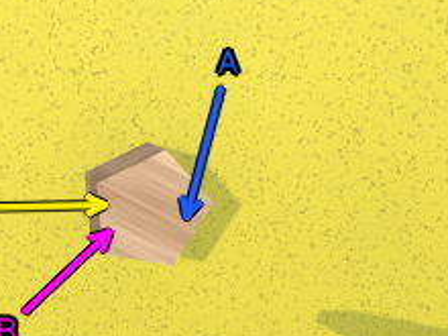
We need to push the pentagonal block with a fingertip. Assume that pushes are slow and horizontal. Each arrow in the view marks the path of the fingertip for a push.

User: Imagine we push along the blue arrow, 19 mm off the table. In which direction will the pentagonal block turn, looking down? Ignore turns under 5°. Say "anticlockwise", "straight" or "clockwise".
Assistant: clockwise
